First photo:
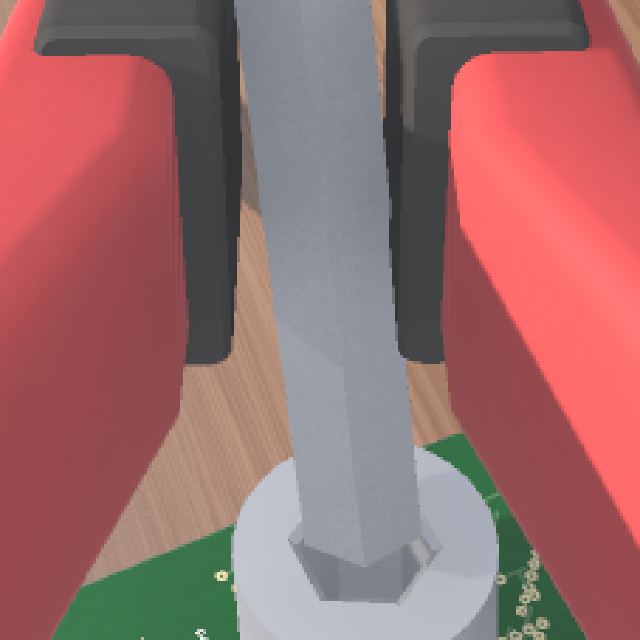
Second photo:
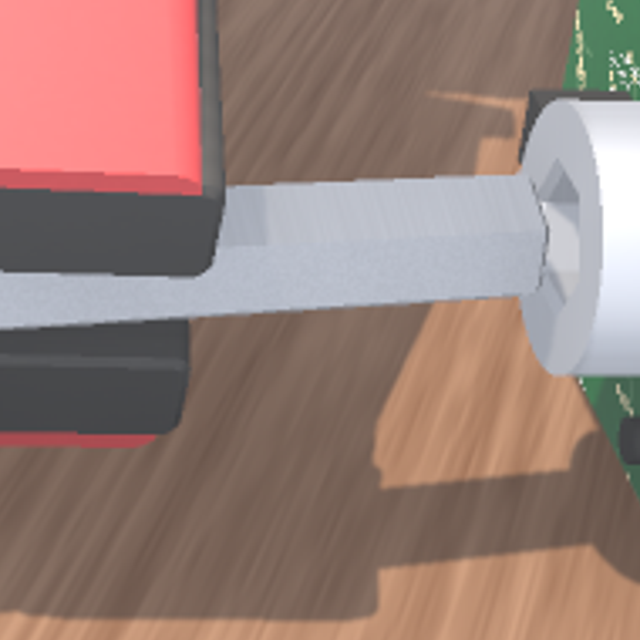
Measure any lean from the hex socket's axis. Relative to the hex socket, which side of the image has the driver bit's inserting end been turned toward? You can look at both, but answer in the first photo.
Right
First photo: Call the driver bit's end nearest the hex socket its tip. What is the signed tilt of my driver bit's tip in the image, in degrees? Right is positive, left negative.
3.4°
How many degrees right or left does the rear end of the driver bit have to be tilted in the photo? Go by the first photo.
3.4° right.
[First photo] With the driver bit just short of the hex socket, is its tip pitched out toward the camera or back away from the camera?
Out toward the camera
